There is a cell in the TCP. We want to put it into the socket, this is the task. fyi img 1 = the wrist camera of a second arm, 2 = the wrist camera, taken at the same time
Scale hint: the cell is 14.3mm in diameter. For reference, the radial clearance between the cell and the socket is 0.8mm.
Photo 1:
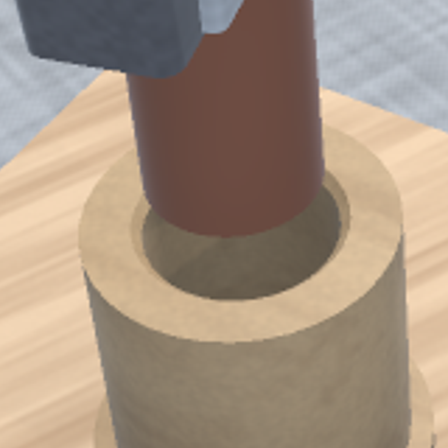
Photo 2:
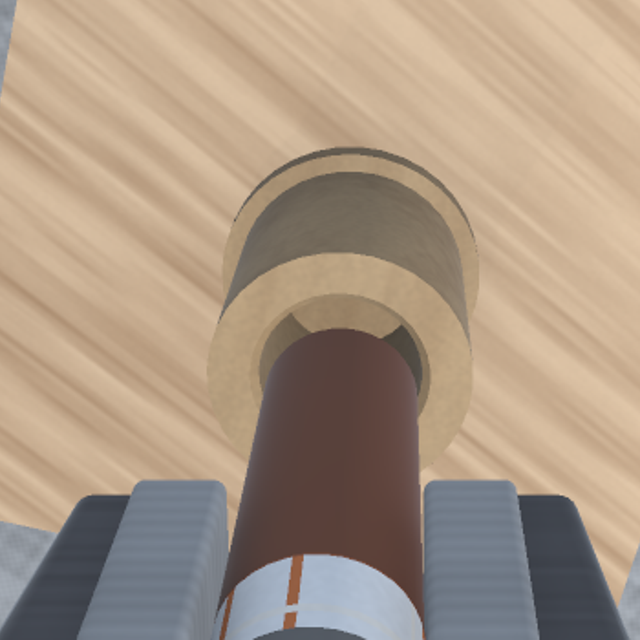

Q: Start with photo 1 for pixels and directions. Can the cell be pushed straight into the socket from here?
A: Yes. It's lined up and straight, so slide it straight in.
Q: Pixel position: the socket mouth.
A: (240, 220)
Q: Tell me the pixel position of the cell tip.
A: (234, 176)
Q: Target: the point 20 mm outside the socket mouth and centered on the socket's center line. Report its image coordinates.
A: (218, 25)
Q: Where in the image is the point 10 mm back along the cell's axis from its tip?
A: (223, 79)
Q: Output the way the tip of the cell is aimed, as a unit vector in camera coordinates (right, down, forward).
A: [0.04, 0.76, 0.65]
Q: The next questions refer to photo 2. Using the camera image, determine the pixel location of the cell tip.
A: (341, 396)
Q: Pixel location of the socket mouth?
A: (340, 377)
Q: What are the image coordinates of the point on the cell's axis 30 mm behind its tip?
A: (322, 598)
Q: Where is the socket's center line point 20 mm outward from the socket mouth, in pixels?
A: (327, 490)
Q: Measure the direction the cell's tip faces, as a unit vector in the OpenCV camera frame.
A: [-0.01, -0.26, 0.97]
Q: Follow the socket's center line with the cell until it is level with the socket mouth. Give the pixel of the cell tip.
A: (343, 374)
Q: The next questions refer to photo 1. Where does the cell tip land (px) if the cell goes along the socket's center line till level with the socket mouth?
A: (238, 217)
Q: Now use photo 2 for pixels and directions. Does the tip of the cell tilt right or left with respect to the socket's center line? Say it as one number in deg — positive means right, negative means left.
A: 0
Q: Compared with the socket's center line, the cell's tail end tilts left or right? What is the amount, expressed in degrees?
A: 0 deg
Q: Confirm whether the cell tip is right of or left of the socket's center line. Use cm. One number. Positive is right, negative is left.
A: 0.03
